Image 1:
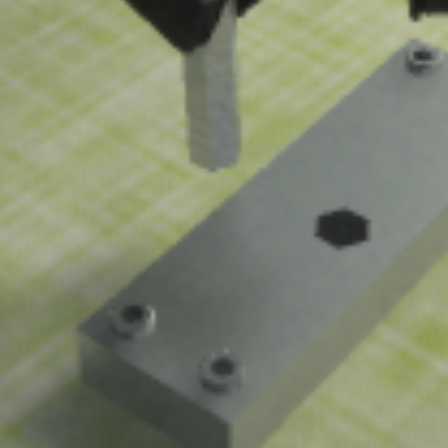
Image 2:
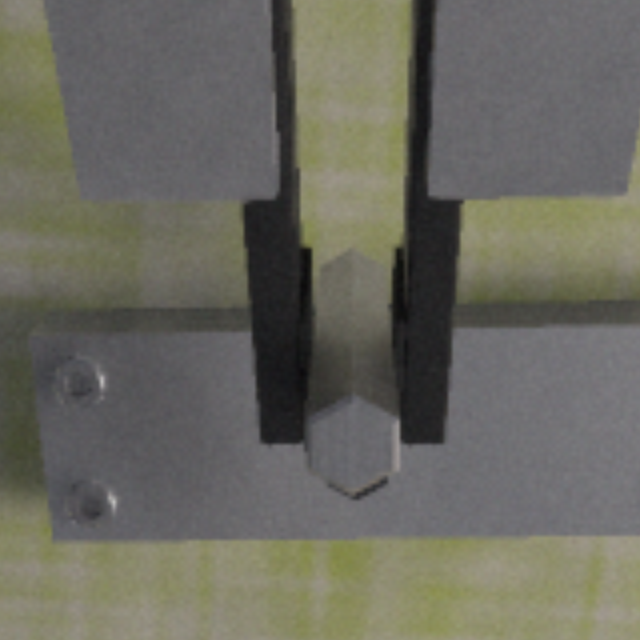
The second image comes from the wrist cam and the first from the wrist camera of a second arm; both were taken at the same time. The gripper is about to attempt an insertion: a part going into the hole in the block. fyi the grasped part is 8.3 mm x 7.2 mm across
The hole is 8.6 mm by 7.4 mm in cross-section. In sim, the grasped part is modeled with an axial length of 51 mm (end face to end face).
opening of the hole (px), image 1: [342, 228]
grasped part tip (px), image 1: [215, 156]
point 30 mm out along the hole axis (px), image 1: [348, 57]
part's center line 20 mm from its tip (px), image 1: [210, 47]
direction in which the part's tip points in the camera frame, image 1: [0.07, 0.80, 0.60]
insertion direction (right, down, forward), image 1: [0.06, 0.80, 0.60]
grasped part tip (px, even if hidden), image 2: [352, 283]
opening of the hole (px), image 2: [356, 468]
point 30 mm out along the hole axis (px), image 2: [357, 583]
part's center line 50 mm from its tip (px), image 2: [352, 443]
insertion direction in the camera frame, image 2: [0.02, -0.40, 0.92]
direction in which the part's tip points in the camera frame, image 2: [0.03, -0.40, 0.92]
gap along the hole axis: 1.9 mm
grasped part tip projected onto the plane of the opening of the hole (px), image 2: [352, 279]
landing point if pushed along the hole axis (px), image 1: [215, 166]
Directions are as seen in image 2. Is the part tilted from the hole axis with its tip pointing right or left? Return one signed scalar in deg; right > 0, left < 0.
0
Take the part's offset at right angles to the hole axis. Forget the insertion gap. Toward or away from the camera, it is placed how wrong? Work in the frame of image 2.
Too much toward the camera
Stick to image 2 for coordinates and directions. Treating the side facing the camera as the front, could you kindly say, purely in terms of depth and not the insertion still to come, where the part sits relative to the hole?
In front of it
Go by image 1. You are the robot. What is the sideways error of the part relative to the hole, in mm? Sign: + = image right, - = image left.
-18.5 mm
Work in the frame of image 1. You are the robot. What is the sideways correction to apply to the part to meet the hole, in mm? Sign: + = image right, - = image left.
+18.5 mm
